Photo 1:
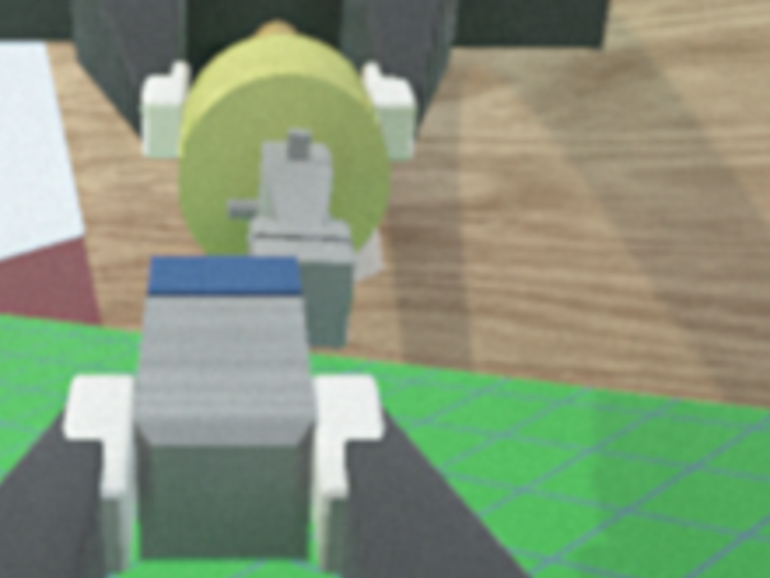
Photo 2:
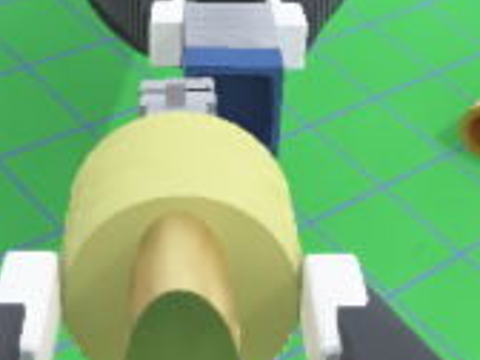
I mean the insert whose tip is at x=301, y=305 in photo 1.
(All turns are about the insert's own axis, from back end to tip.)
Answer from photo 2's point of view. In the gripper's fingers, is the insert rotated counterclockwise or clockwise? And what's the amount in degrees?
3 deg counterclockwise
